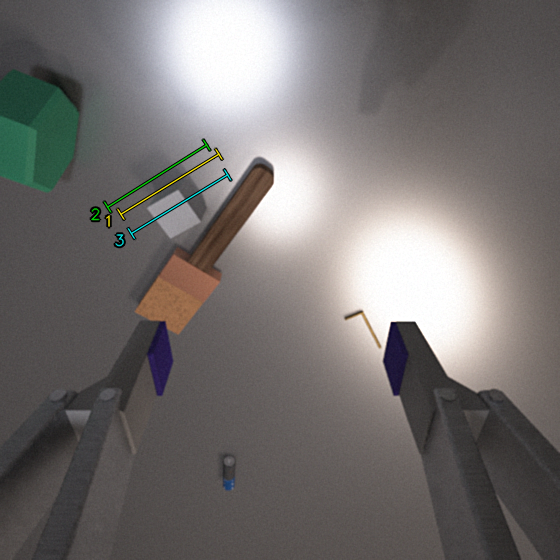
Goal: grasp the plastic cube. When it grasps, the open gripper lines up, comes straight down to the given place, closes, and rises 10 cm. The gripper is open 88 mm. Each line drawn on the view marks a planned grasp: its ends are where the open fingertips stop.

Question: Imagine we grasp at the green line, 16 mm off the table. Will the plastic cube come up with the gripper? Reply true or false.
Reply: false
